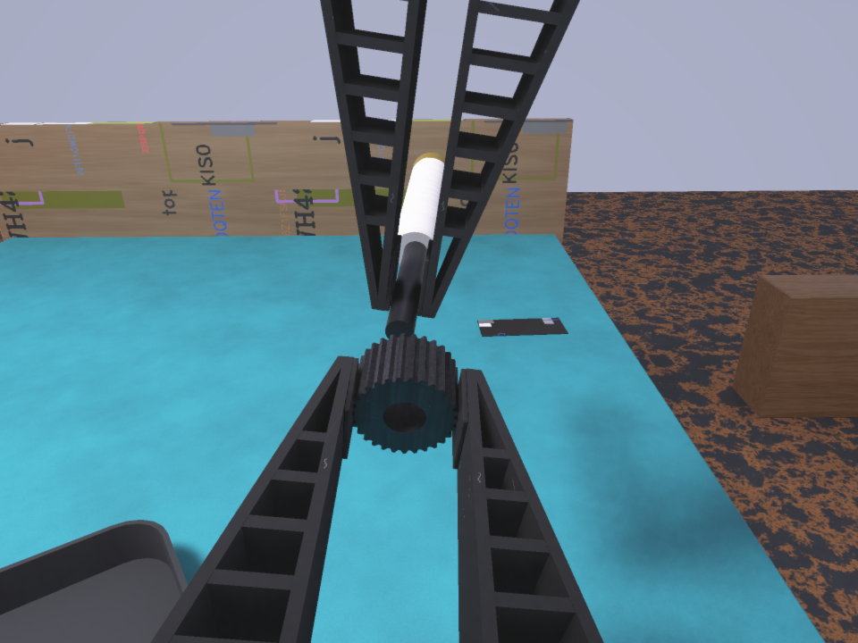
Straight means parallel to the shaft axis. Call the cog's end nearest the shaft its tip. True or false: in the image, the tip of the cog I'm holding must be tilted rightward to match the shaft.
True

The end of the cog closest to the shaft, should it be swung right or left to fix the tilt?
It should be swung right.

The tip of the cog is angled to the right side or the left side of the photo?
It is angled to the left side.

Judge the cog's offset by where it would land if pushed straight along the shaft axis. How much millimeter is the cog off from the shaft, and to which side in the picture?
4 mm to the right
